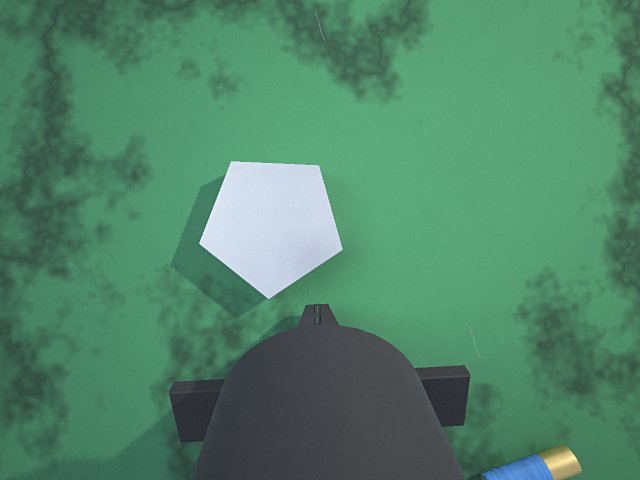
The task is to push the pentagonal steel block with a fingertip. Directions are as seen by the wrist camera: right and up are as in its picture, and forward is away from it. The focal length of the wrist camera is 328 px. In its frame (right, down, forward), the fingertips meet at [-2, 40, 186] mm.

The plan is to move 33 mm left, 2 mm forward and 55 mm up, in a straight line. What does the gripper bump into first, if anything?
The pentagonal steel block

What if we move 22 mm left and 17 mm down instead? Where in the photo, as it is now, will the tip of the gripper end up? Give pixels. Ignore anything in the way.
[279, 341]
